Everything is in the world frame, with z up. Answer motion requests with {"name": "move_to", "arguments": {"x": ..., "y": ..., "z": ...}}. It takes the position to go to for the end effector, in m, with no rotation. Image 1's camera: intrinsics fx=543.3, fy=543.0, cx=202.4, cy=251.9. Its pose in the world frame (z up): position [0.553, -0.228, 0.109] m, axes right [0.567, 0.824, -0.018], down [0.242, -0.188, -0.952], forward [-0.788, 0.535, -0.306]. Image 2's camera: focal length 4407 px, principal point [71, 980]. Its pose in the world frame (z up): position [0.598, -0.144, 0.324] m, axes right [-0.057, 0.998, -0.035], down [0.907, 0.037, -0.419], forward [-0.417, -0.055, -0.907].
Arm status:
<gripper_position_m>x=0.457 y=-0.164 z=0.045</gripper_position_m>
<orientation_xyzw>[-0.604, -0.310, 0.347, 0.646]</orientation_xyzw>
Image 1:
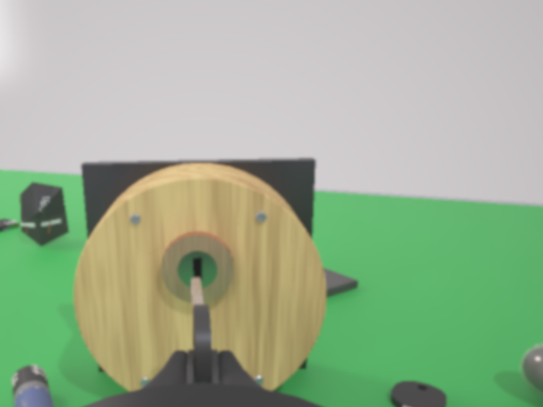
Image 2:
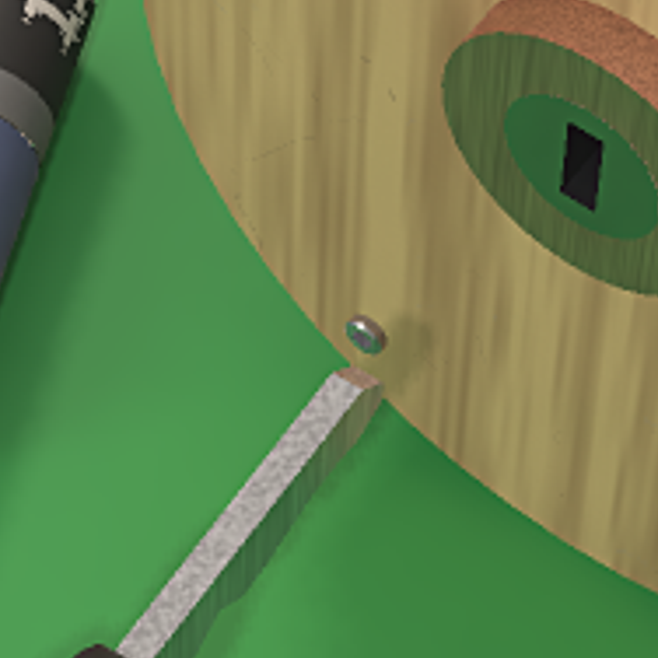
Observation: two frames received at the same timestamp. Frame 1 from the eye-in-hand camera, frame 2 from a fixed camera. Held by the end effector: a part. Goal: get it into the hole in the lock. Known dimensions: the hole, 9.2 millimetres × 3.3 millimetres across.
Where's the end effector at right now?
x=0.457 y=-0.164 z=0.045
